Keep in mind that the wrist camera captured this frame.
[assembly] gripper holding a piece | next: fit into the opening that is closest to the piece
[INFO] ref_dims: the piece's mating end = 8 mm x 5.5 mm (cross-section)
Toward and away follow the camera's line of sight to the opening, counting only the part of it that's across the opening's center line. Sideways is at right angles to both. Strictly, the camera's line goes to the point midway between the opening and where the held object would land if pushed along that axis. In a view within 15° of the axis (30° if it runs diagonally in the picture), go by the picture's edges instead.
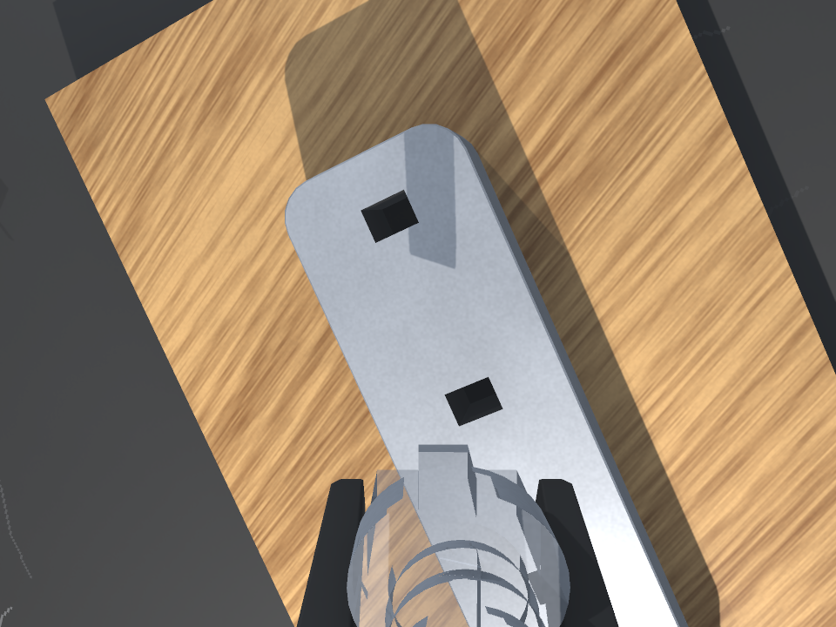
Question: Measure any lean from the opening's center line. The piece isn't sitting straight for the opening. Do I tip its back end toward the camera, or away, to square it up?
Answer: Away
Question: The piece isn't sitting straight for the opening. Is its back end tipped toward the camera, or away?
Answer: Toward
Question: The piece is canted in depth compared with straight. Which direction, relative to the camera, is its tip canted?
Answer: Away from the camera
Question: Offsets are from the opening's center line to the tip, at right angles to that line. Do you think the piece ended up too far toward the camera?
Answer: No
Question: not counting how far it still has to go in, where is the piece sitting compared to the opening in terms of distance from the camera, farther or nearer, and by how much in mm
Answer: farther, 5 mm
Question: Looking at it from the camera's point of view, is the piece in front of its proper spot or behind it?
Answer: behind
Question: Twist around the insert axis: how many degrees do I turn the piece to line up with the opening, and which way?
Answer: 25°, counterclockwise
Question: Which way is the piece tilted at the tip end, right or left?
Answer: Left
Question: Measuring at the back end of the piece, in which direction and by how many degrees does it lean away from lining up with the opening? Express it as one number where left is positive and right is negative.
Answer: -8°
